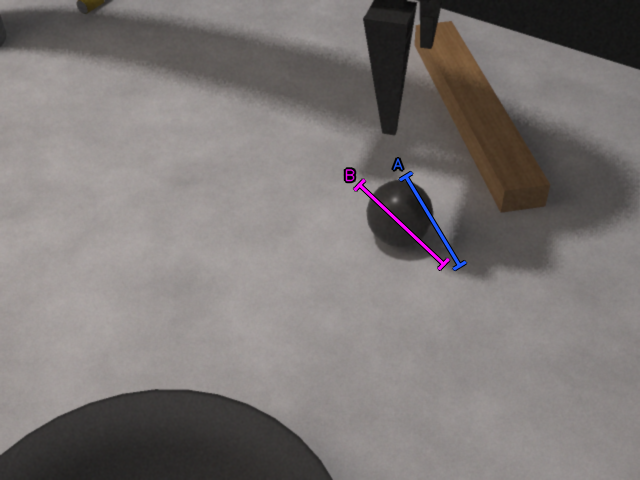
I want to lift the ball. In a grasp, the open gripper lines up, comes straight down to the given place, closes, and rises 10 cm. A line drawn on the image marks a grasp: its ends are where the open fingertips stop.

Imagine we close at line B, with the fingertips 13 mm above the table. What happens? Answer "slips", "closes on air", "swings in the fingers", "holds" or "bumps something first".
holds

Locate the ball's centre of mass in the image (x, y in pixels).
(399, 213)
